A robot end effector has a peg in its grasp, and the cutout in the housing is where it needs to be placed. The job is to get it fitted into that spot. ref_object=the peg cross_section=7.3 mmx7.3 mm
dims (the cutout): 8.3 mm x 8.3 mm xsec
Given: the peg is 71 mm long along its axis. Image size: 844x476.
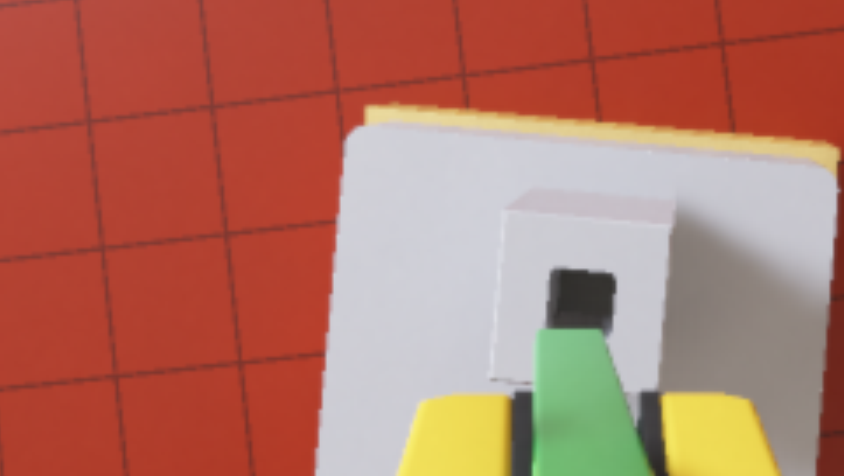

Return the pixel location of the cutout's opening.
[580, 303]

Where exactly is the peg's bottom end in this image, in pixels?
[569, 364]

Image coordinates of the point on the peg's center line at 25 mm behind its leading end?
[575, 405]

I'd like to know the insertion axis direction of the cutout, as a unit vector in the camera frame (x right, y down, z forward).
[0.08, 0.04, 1.00]

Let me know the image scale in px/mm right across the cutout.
8.1

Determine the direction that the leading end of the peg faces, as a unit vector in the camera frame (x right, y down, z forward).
[-0.02, 0.09, 1.00]

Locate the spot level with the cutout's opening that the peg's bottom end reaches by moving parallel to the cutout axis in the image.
[585, 323]

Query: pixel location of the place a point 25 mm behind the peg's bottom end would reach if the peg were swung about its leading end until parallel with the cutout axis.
[547, 420]

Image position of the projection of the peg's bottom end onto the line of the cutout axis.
[563, 340]

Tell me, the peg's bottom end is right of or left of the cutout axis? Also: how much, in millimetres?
1 mm right

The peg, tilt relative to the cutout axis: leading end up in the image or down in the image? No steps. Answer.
Down

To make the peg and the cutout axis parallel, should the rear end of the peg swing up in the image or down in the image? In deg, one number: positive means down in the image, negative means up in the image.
+3

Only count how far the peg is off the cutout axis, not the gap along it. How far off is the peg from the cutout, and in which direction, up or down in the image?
2 mm down

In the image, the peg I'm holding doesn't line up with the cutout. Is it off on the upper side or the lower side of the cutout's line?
lower
